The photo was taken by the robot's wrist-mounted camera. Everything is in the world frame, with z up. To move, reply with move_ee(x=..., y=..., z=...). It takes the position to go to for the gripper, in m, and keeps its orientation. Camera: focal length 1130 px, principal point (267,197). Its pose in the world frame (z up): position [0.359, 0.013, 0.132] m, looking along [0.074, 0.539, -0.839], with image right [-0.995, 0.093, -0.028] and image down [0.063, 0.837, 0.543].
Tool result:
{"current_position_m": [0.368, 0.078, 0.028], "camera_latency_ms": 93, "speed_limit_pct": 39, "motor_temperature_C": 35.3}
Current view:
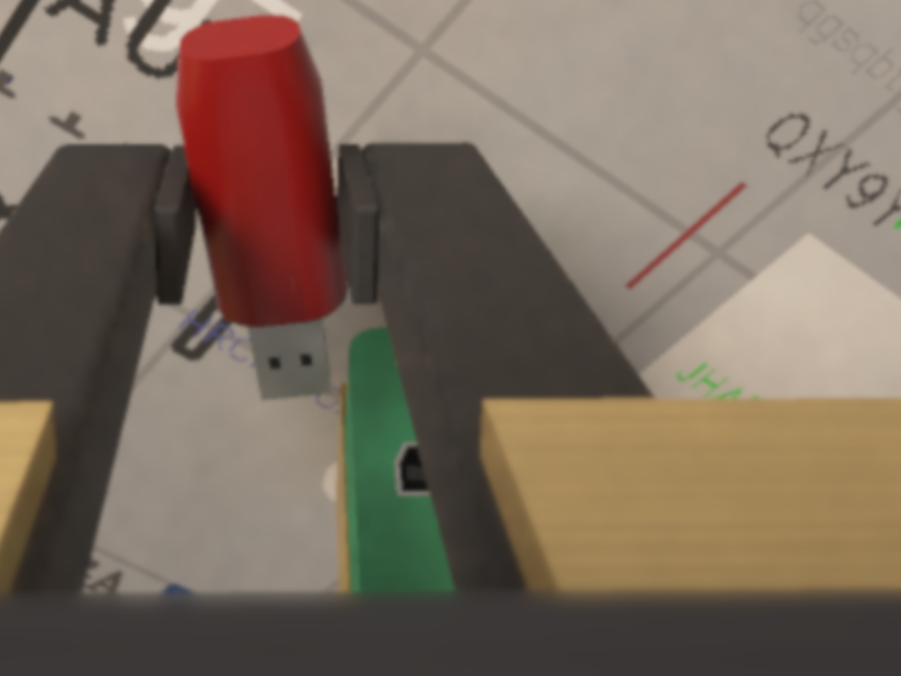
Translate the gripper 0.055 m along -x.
move_ee(x=0.313, y=0.078, z=0.028)
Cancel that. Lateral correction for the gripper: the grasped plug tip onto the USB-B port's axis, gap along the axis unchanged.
move_ee(x=0.351, y=0.079, z=0.029)
